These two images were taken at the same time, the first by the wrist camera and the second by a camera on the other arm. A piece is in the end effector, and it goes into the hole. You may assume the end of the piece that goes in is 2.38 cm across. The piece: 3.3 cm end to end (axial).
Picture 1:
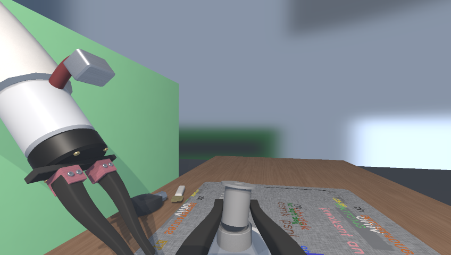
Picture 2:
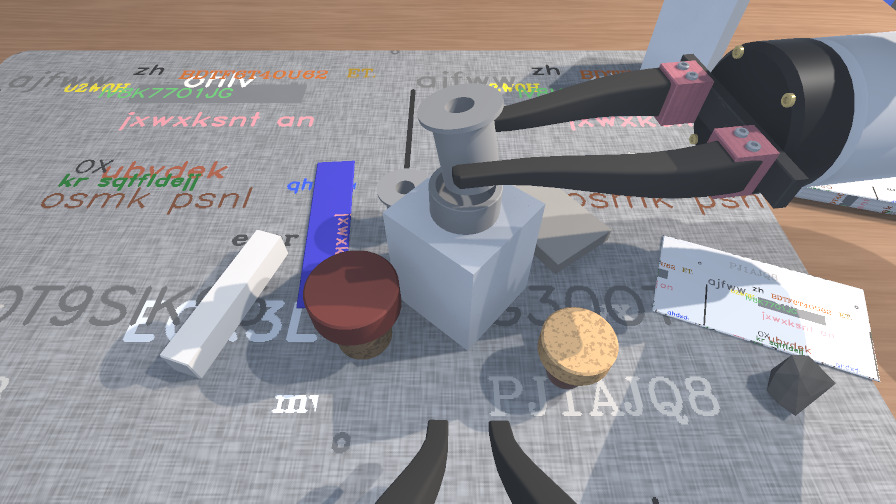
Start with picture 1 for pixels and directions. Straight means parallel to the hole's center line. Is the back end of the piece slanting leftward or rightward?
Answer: It slants rightward.
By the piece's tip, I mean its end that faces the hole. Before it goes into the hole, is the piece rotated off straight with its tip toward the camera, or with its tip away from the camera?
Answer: It's rotated with its tip toward the camera.
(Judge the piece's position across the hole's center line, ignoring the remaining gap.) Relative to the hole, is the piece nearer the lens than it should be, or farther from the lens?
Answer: Nearer
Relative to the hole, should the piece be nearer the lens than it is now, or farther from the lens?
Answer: Farther
